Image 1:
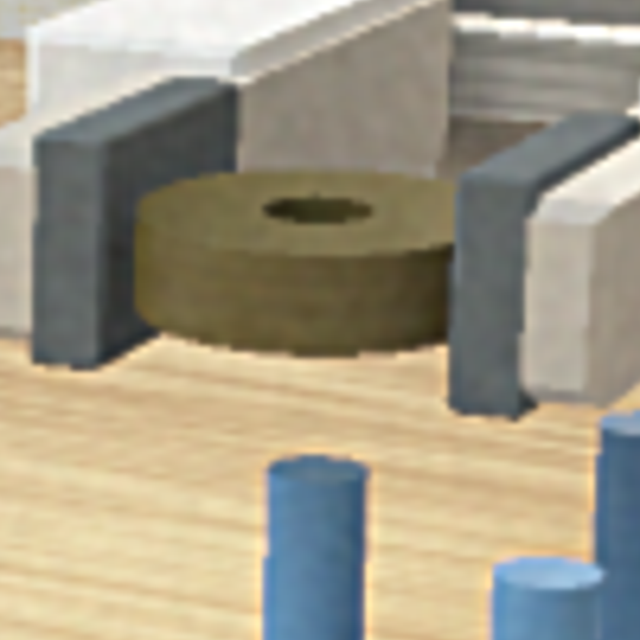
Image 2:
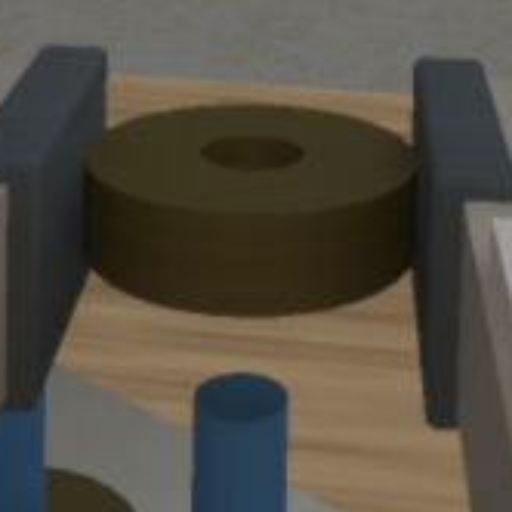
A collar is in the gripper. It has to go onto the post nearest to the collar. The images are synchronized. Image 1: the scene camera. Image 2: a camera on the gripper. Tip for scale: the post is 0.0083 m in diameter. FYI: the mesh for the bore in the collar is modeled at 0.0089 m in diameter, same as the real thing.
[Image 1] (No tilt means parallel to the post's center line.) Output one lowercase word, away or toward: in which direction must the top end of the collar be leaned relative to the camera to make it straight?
away
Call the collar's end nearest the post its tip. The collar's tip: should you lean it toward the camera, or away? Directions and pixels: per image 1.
toward
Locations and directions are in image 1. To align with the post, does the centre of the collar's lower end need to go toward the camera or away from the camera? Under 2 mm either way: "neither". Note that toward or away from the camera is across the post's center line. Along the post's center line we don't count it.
neither
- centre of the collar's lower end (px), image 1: (316, 309)
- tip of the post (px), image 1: (318, 468)
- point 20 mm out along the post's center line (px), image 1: (326, 224)
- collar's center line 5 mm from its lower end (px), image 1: (317, 248)
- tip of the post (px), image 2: (241, 397)
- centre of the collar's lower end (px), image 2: (249, 245)
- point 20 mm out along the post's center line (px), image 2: (246, 170)
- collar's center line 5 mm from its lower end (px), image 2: (251, 188)
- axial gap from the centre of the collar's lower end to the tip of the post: 13.2 mm
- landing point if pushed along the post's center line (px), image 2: (246, 393)
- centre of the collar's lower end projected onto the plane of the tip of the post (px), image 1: (310, 470)
